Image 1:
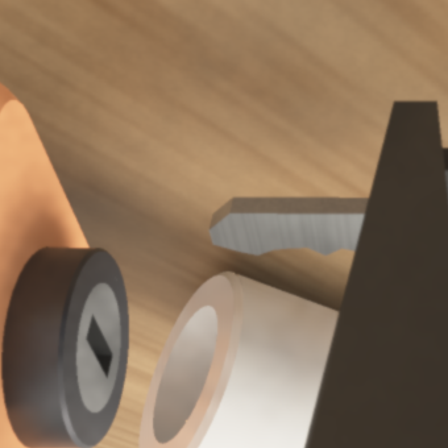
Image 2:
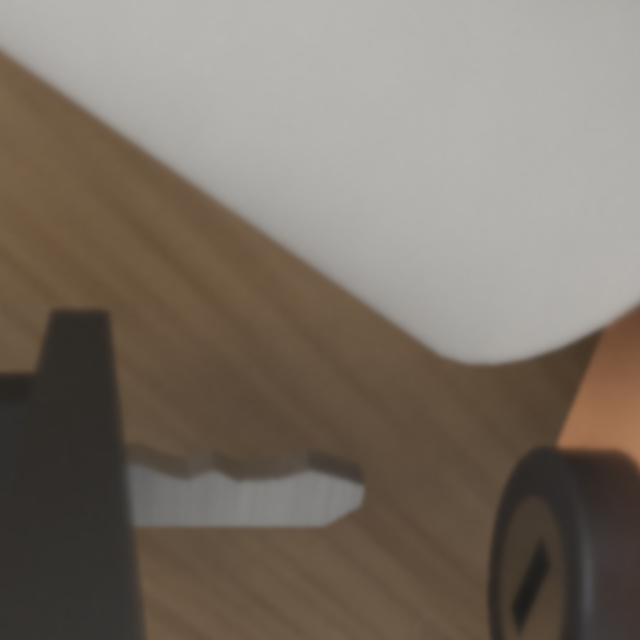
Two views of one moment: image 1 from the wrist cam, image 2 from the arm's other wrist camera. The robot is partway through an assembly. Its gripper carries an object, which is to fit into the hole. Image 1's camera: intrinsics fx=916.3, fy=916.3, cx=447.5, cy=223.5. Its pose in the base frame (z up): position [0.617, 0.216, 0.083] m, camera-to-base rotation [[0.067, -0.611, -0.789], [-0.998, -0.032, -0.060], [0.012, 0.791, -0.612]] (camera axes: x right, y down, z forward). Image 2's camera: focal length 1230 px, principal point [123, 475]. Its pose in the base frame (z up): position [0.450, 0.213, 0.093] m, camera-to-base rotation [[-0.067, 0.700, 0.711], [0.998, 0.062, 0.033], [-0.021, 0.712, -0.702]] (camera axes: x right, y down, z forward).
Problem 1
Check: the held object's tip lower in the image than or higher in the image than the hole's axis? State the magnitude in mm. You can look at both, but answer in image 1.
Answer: 14.0 mm higher
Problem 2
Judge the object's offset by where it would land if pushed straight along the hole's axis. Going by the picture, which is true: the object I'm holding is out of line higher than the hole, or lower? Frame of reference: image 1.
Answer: higher
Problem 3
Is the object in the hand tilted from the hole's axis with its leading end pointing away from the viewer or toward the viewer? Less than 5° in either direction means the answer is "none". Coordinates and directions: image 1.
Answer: none
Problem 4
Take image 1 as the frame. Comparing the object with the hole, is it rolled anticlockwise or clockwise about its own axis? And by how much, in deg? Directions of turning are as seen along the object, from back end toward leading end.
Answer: 3° clockwise
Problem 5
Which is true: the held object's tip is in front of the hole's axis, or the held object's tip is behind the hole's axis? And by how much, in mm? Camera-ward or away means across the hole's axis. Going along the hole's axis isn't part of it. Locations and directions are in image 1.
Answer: 4.9 mm behind
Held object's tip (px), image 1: [212, 229]
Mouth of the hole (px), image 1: [99, 347]
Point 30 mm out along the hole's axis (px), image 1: [363, 349]
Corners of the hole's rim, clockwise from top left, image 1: [92, 313], [112, 354], [106, 379], [85, 338]
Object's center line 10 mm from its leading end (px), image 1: [295, 229]
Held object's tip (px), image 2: [360, 485]
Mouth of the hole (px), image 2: [530, 587]
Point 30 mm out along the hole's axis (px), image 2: [154, 571]
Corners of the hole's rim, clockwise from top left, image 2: [542, 534], [551, 565], [519, 639], [511, 607]
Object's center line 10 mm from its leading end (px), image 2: [249, 484]
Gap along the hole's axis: 11.3 mm
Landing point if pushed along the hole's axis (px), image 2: [485, 490]
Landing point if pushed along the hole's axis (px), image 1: [117, 227]
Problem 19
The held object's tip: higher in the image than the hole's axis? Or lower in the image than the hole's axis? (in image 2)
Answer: Higher
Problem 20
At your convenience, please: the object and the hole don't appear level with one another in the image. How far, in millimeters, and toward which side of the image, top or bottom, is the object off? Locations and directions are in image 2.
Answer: Toward the top, 8.0 mm
